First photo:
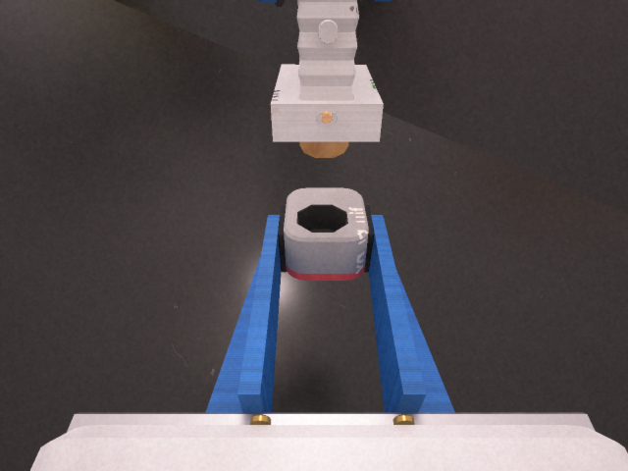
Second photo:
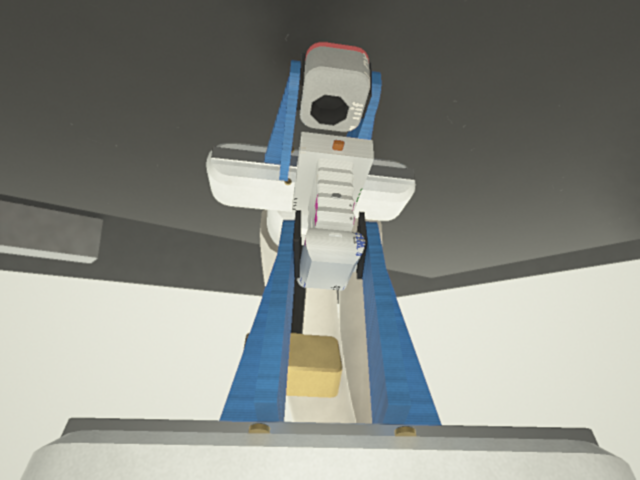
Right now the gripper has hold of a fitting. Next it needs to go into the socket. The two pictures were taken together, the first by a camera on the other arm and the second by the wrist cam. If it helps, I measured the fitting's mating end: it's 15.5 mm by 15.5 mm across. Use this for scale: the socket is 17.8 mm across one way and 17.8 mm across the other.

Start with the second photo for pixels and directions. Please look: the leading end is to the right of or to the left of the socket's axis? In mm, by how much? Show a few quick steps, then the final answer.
Leading end at [329, 151], socket at [329, 110]
Gap along the axis ≈ 26.6 mm
Pushed straight in, it lands at [329, 110]
Its miss has a component of 0.4 px right
Scale that way ≈ 2.05 px/mm
Offset = 0.4 / 2.05 = 0.2 mm
Answer: 0.2 mm right
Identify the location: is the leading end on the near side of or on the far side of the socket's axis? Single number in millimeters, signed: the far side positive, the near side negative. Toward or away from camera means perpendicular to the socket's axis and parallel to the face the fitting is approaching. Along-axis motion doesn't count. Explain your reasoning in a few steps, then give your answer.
The second photo: leading end at [329, 151], socket at [329, 110]
The first photo: leading end at [324, 149], socket at [322, 217]
Let g be the gap along the axis, d the offset away from the second photo's camera, and s the offset to the right in the second photo
s ≈ 0.2 mm
In the second photo it looks 17.6 mm out along the axis: 0.66 g + 0.75 d = 17.6
In the first photo it looks 22.1 mm out along the axis: 0.83 g - 0.55 d + 0.1 s = 22.1
Solving: g = 26.6 mm, d = 0.0 mm
Answer: 0.0
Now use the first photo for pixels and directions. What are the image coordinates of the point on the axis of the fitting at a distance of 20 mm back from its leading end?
[325, 86]
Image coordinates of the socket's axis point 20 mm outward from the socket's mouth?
[323, 168]
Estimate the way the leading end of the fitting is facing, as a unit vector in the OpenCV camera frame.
[0.00, 0.81, 0.59]
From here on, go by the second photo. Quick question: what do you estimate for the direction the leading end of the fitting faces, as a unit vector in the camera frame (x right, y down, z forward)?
[0.02, -0.85, 0.52]
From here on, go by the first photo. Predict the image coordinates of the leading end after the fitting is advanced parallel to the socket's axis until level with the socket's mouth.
[322, 217]
